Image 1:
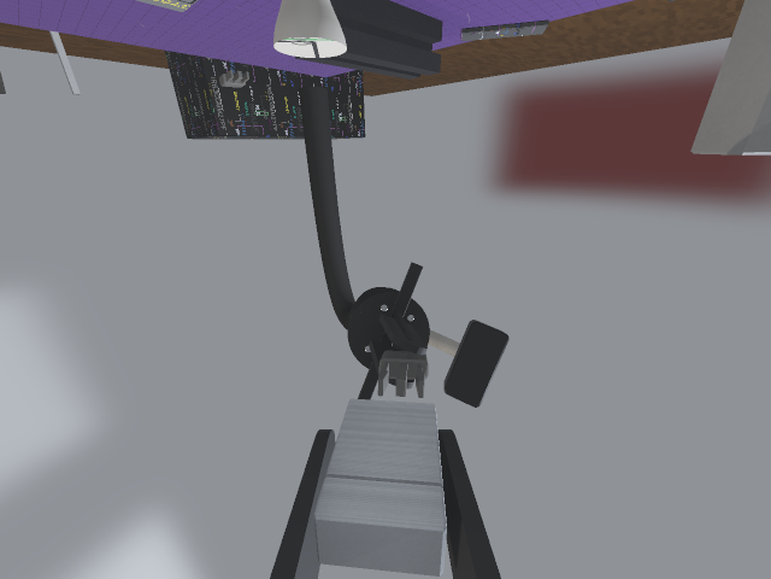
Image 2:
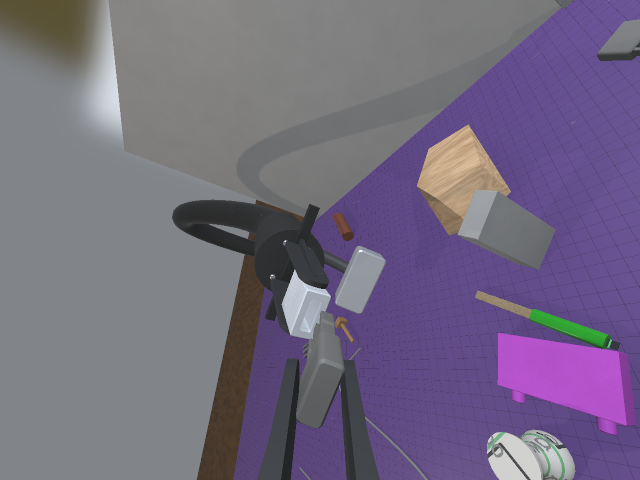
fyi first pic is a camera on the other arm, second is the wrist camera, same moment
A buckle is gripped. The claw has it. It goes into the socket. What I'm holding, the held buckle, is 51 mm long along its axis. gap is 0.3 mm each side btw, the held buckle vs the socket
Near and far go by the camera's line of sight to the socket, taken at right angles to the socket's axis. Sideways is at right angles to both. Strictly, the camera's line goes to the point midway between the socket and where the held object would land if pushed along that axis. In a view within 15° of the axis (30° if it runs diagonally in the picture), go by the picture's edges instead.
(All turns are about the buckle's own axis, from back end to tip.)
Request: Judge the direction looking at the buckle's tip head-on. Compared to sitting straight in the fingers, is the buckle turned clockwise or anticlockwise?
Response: anticlockwise
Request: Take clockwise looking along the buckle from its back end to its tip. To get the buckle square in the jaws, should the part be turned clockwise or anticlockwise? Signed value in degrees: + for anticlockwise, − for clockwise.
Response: 20
